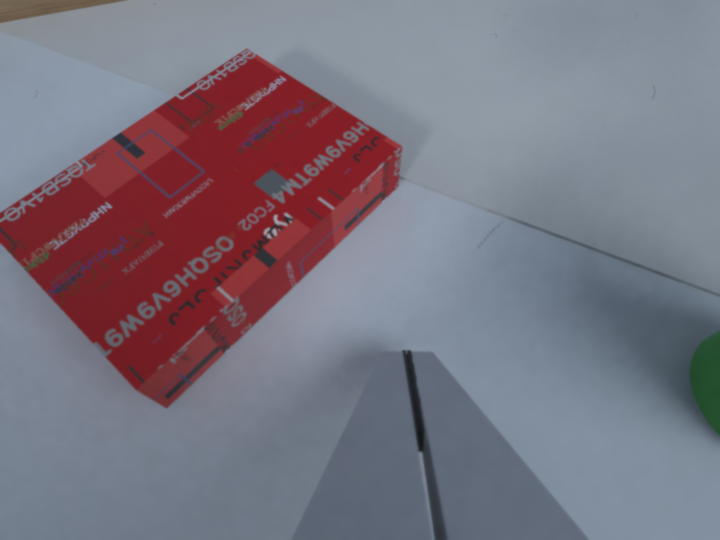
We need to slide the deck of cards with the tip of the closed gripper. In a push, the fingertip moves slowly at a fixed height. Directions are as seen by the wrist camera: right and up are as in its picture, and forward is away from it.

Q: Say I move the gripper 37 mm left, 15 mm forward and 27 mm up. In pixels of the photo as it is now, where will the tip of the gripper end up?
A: (255, 242)

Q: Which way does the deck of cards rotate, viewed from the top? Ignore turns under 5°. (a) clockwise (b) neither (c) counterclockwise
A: b
